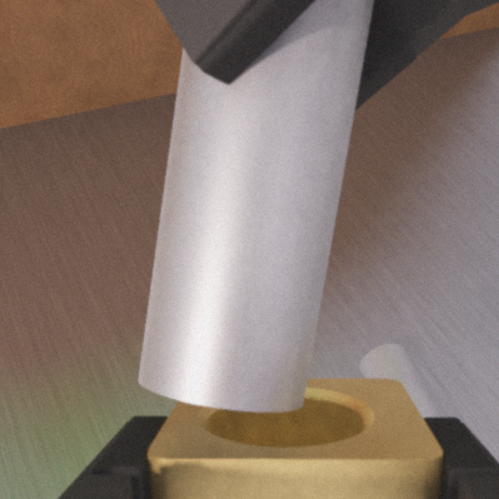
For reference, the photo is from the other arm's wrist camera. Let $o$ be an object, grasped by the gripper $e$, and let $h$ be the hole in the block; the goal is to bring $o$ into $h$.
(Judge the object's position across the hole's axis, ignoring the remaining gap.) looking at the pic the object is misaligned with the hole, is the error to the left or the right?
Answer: to the left
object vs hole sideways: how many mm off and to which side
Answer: 14.0 mm, left
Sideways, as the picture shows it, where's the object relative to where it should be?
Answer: Too far left
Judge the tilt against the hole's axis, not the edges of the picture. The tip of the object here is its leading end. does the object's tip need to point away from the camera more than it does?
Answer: yes
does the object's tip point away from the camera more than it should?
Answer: no
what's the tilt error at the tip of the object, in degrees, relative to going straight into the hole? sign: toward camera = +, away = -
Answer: +7°
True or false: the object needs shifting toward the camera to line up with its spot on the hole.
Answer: False
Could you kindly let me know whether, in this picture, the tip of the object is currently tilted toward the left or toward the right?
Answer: The tip is tilted toward the left.
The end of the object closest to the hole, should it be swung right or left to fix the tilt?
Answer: It should be swung right.
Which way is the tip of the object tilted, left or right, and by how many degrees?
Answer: Left, 10 degrees
